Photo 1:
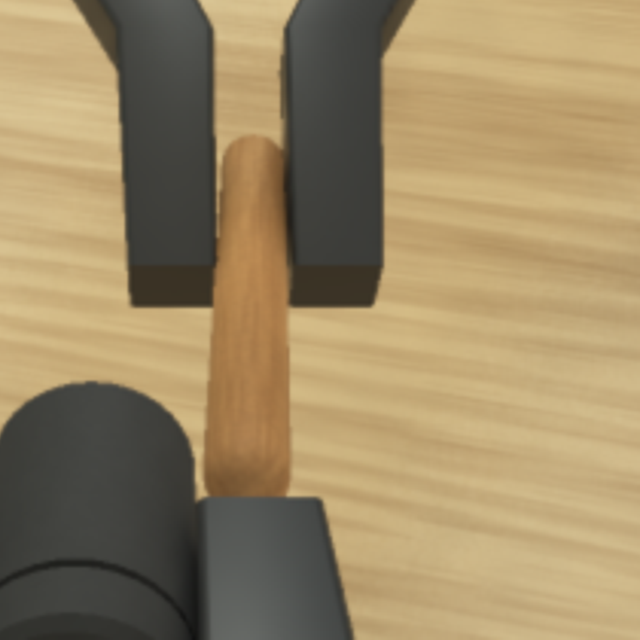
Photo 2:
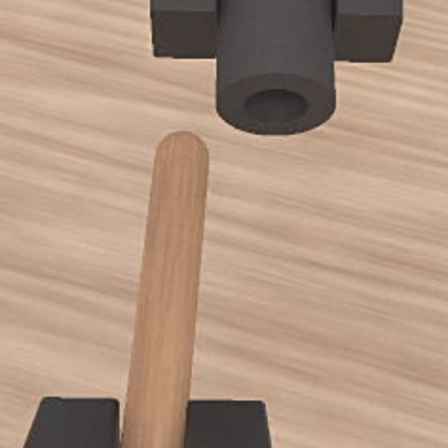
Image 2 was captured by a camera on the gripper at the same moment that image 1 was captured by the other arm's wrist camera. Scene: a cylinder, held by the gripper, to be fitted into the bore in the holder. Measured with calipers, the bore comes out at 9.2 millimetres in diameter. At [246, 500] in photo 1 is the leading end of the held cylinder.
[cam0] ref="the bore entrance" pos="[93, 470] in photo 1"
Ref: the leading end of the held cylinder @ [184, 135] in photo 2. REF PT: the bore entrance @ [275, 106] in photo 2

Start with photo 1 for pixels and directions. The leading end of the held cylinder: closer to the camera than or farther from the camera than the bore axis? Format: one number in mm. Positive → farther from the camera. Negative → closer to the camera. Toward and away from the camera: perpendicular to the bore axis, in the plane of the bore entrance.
4.5

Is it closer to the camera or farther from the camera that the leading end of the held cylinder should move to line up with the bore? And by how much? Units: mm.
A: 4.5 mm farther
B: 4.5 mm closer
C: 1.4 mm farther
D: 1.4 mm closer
B

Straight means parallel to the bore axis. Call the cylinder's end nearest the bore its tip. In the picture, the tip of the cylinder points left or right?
left
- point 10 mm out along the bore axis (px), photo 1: [99, 401]
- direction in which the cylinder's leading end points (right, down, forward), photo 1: [-0.05, 0.29, -0.95]
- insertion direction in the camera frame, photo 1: [0.00, 0.29, -0.96]
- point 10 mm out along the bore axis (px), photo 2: [276, 169]
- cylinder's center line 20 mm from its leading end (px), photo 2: [171, 266]
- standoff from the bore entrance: 2.3 mm
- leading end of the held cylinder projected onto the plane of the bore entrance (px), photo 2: [185, 121]
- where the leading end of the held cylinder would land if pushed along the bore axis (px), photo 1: [247, 518]

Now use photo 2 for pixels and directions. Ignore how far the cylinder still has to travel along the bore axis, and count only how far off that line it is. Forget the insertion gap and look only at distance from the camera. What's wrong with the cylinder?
Too far from the camera.
